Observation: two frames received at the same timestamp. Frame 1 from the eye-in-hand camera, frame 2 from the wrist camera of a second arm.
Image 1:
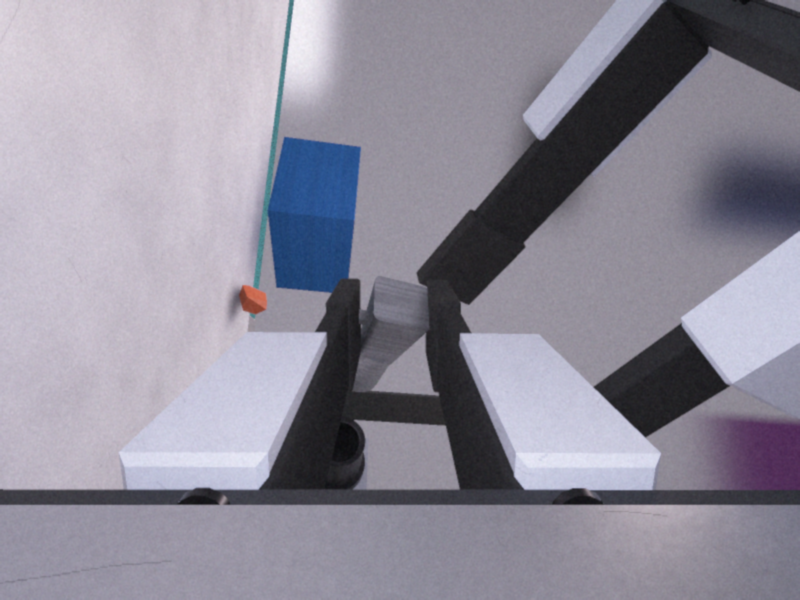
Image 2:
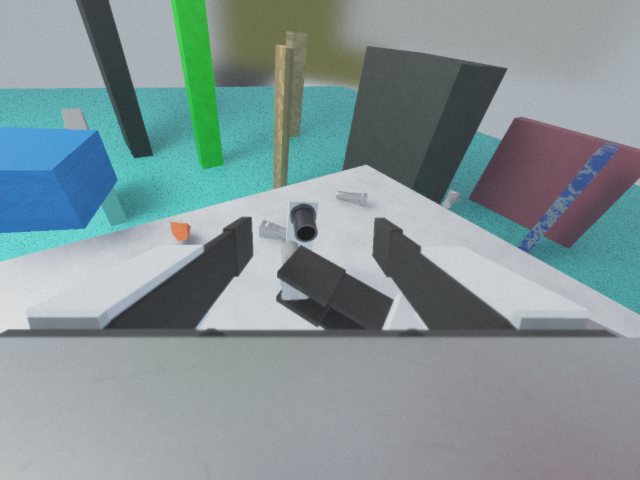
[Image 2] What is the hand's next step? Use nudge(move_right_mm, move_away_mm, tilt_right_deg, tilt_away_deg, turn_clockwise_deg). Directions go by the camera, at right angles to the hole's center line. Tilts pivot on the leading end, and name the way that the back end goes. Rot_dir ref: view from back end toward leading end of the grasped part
nudge(14.7, 7.4, -2, 11, 0)
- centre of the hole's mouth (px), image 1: [339, 440]
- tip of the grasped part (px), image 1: [358, 378]
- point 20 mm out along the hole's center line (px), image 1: [342, 418]
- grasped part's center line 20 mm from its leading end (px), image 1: [374, 350]
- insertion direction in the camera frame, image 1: [-0.15, 0.63, 0.77]
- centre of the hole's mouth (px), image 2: [306, 233]
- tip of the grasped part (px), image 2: [290, 246]
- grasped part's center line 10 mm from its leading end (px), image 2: [291, 253]
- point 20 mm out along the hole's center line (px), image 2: [309, 249]
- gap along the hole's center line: 21.5 mm
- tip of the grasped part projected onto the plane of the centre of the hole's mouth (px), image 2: [288, 229]
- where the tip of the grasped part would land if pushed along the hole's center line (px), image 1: [353, 404]
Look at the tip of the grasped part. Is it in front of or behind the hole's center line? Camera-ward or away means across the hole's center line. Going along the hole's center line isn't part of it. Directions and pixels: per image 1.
behind
